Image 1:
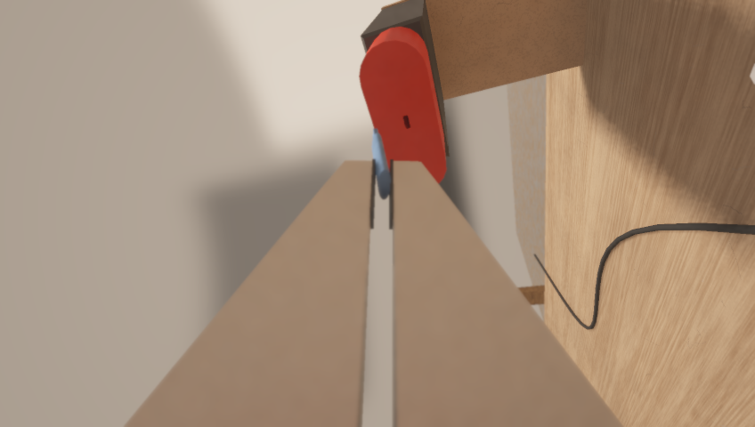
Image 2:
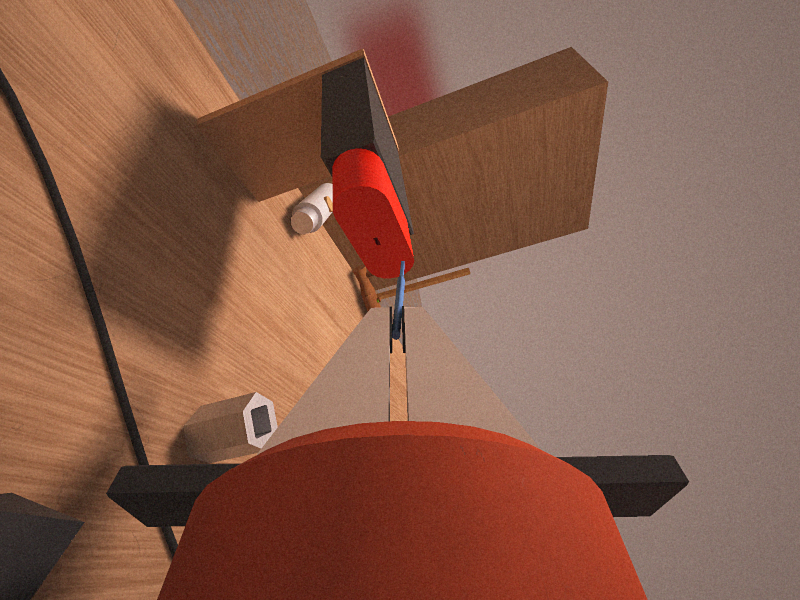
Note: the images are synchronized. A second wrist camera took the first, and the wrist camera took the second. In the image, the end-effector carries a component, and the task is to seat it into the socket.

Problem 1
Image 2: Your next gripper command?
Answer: Swing the component's tail end 12° right and 3° towards the camera, pivoting on its tip. Turn it 18° counterclockwise, as seen from its tail end. Shift the component 8.1 mm left and 1.1 mm towards the camera. Then slide it straight in.

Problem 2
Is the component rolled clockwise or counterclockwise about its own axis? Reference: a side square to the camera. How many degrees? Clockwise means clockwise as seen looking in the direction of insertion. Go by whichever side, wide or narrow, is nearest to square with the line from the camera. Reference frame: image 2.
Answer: Can't tell exactly from this view: somewhere between 13° clockwise and 17° counterclockwise. A closer look or another angle would help.
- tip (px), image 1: (375, 135)
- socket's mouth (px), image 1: (406, 122)
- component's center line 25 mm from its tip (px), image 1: (383, 178)
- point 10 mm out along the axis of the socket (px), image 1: (404, 136)
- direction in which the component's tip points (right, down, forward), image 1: [-0.08, -0.57, 0.82]
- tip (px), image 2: (402, 264)
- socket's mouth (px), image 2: (377, 241)
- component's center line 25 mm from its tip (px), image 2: (396, 326)
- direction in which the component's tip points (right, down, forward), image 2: [0.08, -0.85, 0.52]
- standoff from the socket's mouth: 11.5 mm
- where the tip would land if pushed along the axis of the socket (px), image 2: (399, 241)
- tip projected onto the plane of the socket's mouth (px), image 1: (379, 118)

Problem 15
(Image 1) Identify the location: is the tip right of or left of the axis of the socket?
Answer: left

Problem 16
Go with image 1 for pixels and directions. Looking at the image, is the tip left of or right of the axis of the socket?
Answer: left

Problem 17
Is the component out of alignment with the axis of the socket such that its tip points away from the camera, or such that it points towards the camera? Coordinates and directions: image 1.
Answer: away

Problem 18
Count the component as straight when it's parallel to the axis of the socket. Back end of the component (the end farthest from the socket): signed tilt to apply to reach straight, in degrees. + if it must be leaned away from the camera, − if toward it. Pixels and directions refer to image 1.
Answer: 6°
